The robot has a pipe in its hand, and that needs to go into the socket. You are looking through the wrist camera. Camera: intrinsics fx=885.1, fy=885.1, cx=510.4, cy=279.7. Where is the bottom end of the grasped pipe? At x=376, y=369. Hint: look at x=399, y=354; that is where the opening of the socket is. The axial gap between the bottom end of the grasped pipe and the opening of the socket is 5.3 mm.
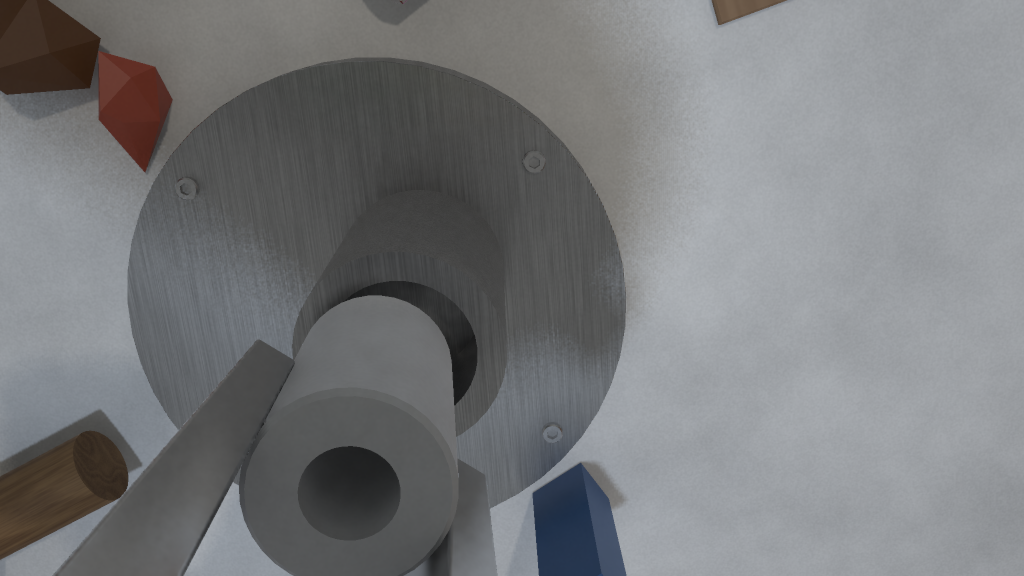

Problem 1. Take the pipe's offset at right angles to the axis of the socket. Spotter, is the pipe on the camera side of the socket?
No

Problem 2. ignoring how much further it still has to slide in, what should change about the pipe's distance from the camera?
make it closer

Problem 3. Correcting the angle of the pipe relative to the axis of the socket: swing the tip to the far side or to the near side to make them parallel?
near side

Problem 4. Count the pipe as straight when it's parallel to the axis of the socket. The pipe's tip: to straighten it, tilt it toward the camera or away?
Toward, by 6.5°.

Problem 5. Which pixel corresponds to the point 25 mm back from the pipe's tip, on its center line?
x=366, y=416

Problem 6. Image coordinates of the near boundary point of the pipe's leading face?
x=396, y=298

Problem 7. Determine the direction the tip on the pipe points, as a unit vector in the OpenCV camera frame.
[-0.08, -0.21, 0.97]

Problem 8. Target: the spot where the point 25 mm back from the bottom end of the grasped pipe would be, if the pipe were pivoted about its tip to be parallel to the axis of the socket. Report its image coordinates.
x=356, y=430

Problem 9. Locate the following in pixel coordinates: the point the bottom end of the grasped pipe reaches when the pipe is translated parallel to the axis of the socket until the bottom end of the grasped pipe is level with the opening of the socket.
x=379, y=358
